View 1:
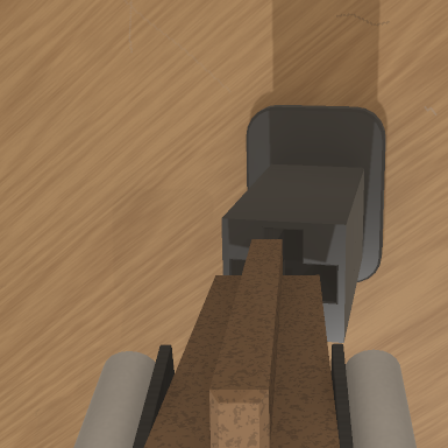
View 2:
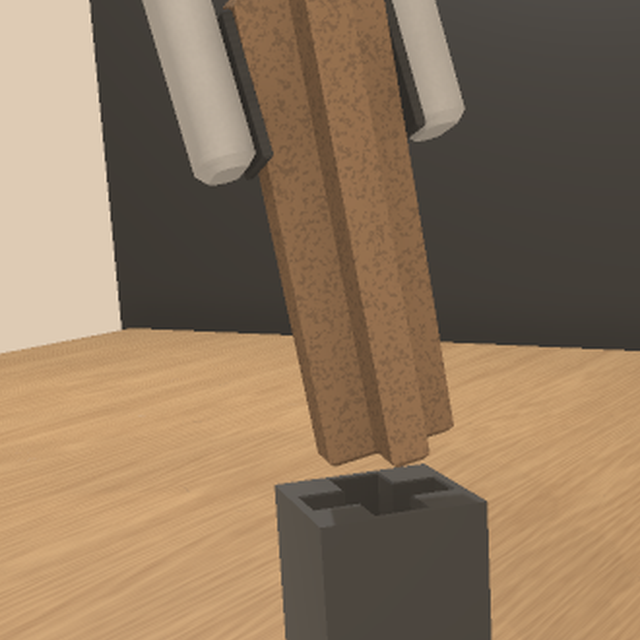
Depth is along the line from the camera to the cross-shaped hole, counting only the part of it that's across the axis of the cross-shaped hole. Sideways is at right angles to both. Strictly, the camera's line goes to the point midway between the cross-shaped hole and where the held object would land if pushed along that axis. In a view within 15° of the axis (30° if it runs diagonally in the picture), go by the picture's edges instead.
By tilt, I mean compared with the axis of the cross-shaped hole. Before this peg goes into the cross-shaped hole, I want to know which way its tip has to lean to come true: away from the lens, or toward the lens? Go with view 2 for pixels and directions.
Toward the lens
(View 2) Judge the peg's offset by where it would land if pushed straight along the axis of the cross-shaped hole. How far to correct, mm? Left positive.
2.5 mm
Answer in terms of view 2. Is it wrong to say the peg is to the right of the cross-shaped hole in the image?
No
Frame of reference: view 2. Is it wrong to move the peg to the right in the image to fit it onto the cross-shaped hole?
Yes
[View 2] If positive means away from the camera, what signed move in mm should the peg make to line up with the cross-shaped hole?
+1.2 mm
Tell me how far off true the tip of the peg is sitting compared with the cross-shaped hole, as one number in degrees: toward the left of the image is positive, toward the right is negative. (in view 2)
-7.2°
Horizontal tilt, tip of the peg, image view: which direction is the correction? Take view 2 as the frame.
Left
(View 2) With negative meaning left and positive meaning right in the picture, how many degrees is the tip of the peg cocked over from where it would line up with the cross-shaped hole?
7.2°
